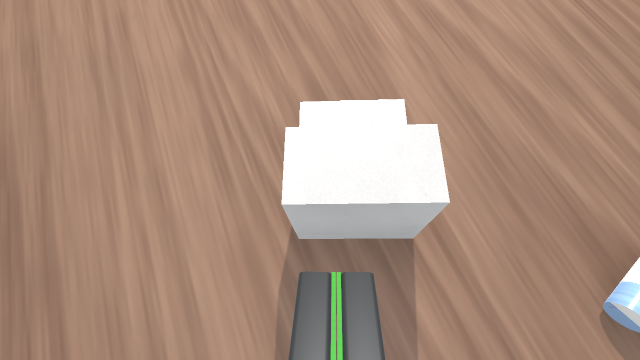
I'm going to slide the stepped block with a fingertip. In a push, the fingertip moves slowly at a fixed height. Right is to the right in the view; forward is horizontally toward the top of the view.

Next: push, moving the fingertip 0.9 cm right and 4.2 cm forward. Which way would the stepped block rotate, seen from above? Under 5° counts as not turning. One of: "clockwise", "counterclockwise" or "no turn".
no turn
